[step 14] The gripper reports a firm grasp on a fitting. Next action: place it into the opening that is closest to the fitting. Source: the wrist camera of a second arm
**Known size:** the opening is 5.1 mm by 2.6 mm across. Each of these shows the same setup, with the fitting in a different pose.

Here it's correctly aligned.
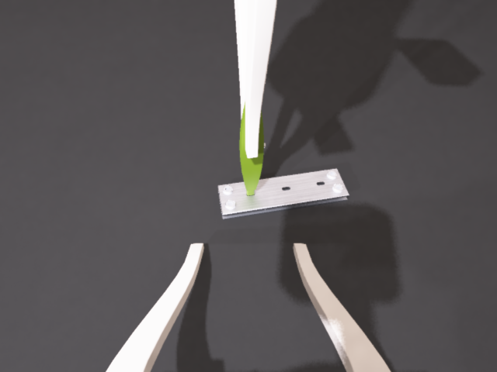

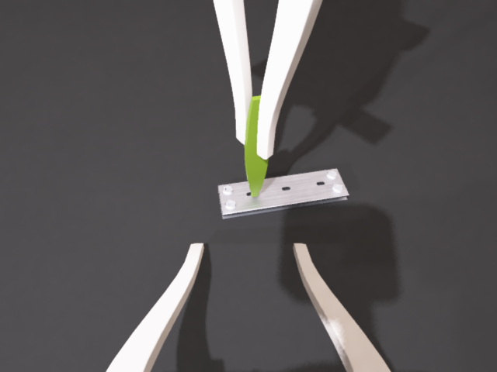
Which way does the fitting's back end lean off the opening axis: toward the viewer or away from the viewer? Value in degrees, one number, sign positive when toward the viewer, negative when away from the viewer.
0
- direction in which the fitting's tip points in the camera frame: [-0.01, 0.60, 0.80]

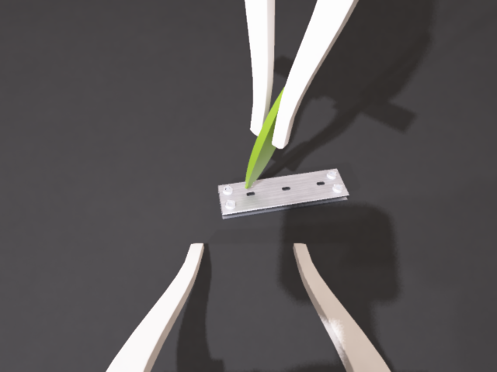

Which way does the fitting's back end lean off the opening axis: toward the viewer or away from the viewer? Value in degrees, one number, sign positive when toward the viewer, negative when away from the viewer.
-2
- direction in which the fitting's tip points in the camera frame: [-0.26, 0.61, 0.75]
